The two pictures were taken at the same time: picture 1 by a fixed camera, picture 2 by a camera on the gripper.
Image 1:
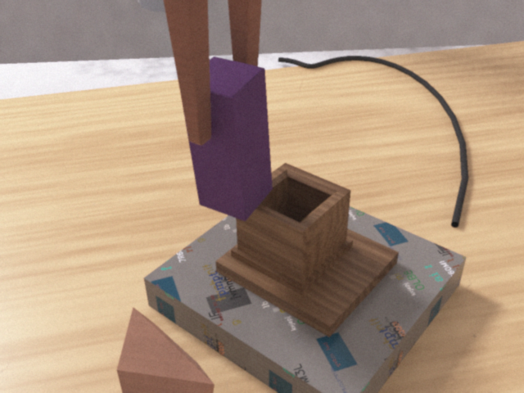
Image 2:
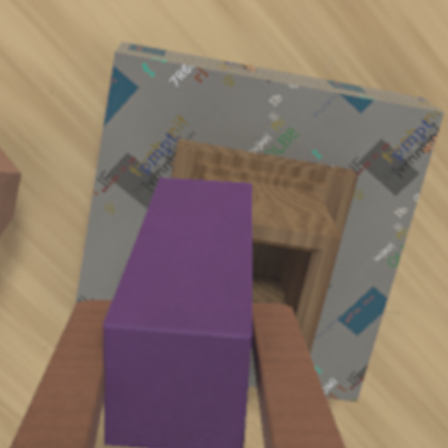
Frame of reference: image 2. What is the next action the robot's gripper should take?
Tilt the held block's rear end 5 deg right, pivoting on its leading end. Twist it 9 deg clockwise, as seen from its rear end. Move the held block 11.0 mm right and 19.5 mm to the far side. Then guide it straight in.
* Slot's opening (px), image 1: (293, 194)
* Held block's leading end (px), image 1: (236, 197)
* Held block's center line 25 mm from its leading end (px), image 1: (230, 145)
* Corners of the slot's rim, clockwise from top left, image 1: (254, 197), (287, 172), (331, 191), (299, 218)
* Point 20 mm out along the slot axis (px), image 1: (294, 151)
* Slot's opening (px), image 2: (259, 288)
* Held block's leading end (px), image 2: (204, 221)
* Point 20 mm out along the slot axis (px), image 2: (269, 344)
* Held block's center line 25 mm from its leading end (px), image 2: (193, 282)
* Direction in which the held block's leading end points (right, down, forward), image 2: [0.07, -0.25, 0.97]
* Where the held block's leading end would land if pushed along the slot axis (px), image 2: (204, 219)
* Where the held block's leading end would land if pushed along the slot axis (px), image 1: (236, 199)
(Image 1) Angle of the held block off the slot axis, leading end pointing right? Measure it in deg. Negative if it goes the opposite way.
3
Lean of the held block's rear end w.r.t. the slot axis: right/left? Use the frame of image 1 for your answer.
Left
